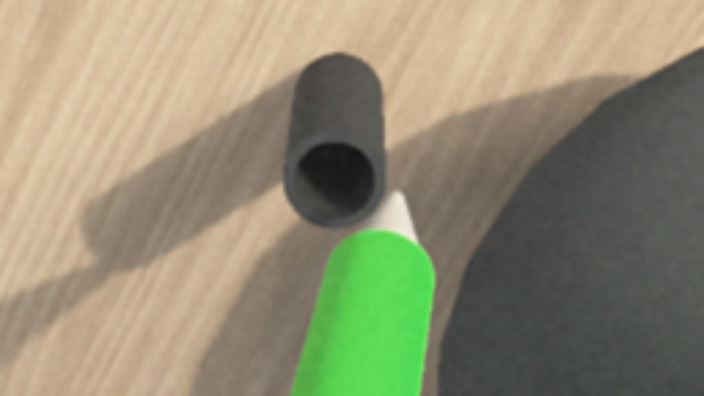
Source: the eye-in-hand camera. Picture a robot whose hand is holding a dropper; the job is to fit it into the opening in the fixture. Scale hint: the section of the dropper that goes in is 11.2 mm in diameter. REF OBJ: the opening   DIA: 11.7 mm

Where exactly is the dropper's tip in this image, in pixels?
(395, 199)
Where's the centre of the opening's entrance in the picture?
(334, 180)
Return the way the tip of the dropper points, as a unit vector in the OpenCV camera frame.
[0.13, -0.56, 0.82]
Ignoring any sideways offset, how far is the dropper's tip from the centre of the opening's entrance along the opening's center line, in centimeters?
0.85 cm
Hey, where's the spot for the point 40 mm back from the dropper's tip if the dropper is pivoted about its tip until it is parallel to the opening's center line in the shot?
(403, 336)
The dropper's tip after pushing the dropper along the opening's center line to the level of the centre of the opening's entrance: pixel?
(394, 176)
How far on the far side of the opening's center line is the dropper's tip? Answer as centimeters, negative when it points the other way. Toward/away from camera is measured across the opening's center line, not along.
-0.06
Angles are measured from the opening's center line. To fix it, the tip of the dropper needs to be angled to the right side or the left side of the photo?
It needs to be angled to the left side.
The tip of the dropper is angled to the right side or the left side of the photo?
It is angled to the right side.
